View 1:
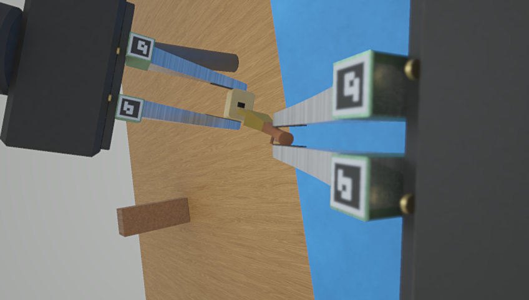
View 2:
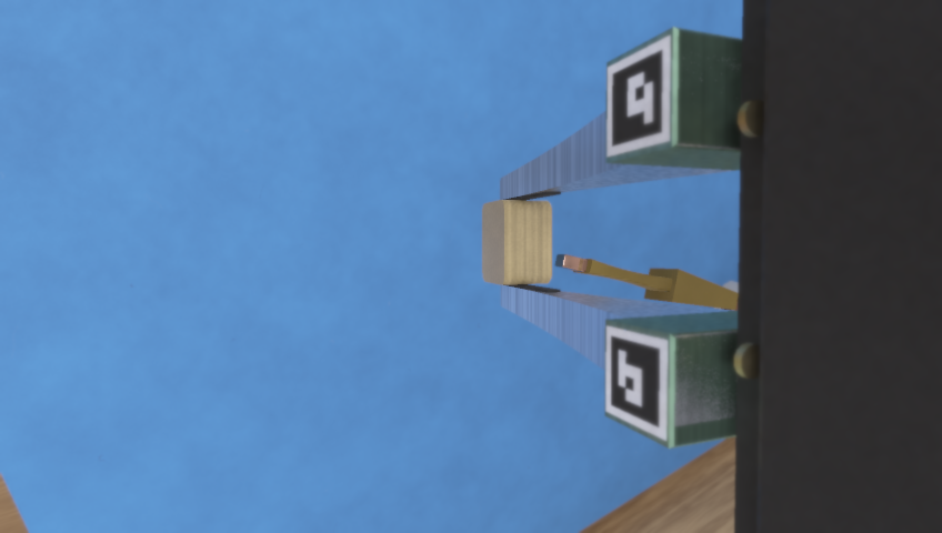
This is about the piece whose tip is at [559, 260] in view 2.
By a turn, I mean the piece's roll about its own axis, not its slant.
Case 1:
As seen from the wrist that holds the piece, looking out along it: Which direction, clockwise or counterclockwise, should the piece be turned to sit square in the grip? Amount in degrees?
Counterclockwise, 11°
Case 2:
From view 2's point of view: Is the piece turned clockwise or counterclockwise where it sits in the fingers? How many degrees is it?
Counterclockwise, 11°
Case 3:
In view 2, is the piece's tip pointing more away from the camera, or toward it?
Toward
